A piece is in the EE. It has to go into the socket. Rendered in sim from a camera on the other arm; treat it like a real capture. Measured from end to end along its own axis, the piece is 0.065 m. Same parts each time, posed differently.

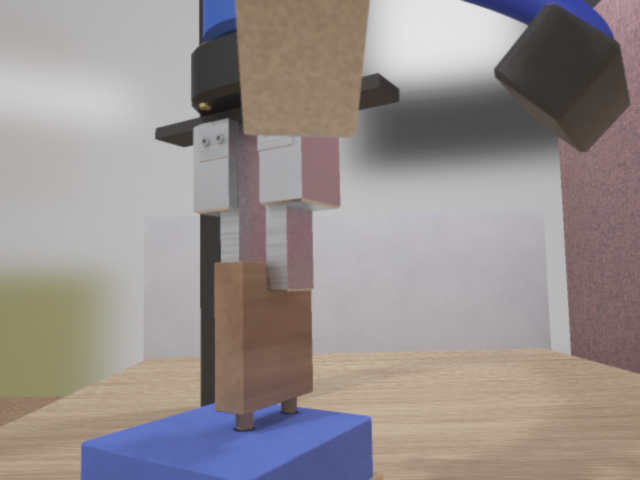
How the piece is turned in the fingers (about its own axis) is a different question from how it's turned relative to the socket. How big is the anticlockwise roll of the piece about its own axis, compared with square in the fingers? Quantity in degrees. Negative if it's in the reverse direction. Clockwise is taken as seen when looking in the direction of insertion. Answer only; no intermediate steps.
0.0
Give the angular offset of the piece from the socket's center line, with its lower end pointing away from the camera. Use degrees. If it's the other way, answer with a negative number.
0.0
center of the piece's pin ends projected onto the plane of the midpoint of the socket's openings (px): [268, 420]

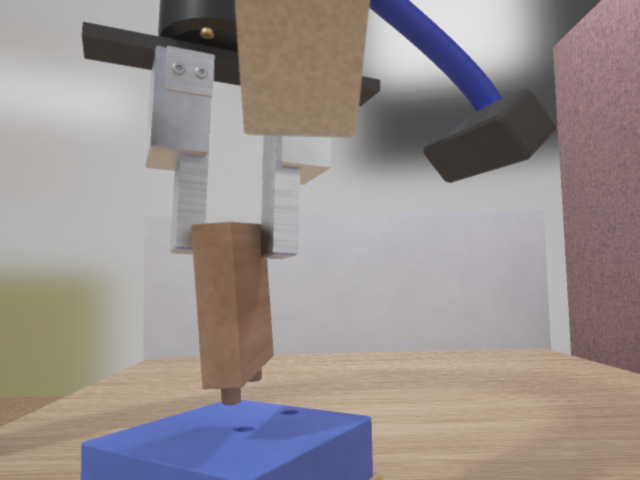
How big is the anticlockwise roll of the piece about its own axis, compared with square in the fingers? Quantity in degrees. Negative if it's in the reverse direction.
-29.4
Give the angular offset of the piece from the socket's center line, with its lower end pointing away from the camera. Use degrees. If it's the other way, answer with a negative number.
4.4
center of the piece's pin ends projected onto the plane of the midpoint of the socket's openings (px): [243, 430]

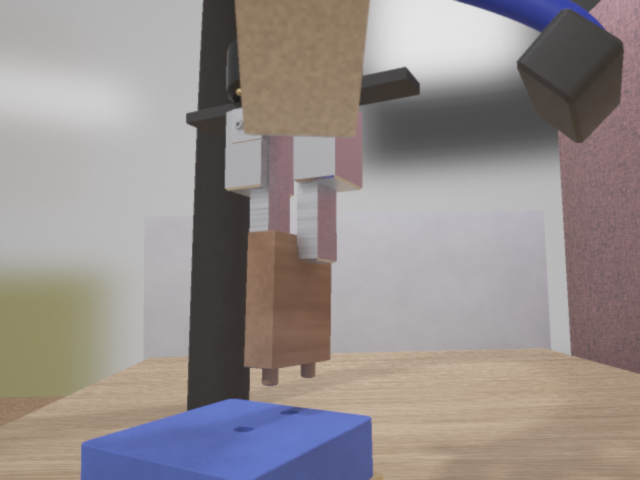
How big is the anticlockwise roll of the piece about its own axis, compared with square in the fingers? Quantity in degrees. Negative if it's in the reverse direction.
-3.2
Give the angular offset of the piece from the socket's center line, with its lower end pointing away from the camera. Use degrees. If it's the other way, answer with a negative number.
-2.1
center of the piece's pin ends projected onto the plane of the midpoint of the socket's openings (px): [290, 409]
